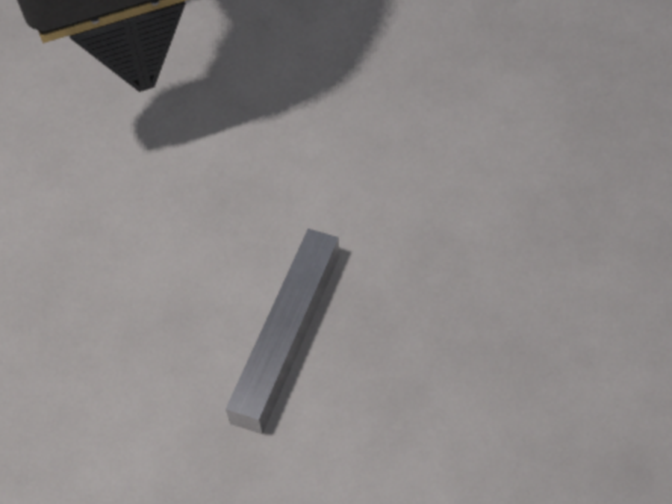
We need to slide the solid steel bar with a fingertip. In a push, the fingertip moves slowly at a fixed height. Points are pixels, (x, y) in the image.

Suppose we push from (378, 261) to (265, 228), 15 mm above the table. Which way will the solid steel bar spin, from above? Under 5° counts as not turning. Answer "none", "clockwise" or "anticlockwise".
anticlockwise
